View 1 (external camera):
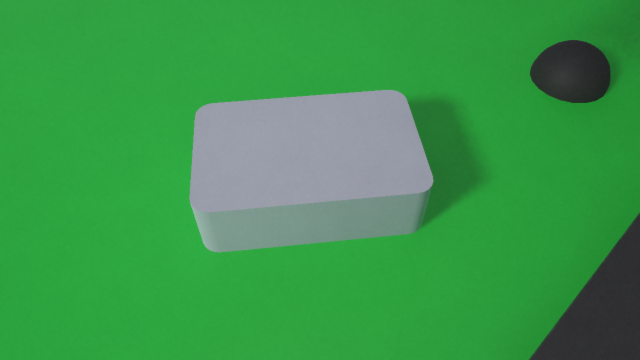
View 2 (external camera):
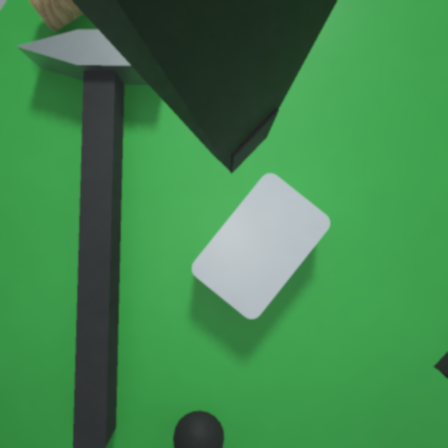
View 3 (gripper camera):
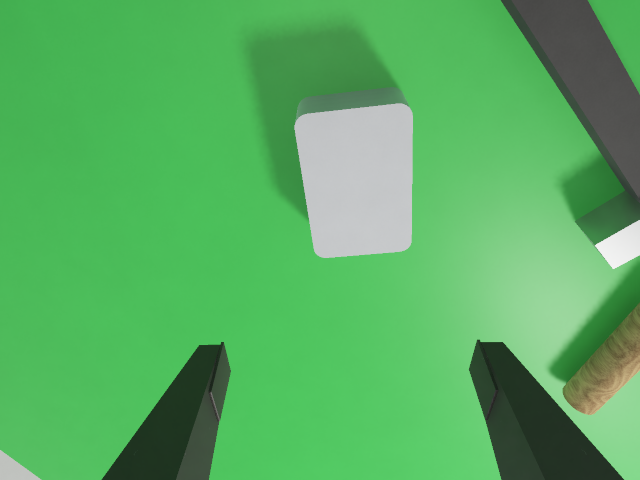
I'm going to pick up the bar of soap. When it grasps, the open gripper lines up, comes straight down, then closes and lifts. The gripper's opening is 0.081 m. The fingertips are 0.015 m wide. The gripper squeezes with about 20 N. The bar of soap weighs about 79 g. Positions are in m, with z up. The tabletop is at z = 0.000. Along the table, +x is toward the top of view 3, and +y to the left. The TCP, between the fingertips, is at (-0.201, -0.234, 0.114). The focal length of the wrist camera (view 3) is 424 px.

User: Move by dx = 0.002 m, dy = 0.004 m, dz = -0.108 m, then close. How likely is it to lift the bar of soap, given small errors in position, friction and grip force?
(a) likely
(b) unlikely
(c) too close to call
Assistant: c

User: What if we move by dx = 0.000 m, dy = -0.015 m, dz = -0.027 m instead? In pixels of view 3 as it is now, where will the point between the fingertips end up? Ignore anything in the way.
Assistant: (386, 299)

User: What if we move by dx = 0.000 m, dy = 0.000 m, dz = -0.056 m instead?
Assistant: (343, 252)

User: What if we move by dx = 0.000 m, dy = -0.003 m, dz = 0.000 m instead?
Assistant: (357, 355)
